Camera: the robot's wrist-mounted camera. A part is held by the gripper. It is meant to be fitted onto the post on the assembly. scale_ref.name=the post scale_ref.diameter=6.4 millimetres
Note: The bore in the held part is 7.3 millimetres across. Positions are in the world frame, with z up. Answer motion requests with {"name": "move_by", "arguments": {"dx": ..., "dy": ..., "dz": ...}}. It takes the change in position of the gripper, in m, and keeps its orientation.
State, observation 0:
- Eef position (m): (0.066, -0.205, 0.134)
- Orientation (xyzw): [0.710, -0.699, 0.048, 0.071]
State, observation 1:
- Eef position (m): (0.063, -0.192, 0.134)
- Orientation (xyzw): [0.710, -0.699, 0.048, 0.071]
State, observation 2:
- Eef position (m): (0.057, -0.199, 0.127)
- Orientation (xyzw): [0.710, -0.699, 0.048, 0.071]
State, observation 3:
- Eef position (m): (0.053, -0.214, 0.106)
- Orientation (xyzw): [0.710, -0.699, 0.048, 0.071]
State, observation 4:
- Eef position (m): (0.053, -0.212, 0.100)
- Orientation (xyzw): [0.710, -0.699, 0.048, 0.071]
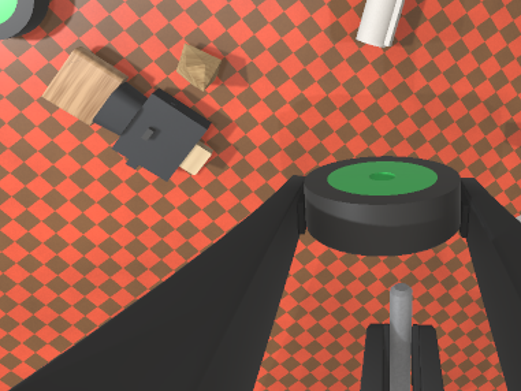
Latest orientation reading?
[0.710, -0.699, 0.048, 0.071]
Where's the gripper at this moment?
(0.053, -0.212, 0.100)
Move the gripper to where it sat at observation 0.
{"name": "move_by", "arguments": {"dx": 0.013, "dy": 0.007, "dz": 0.034}}
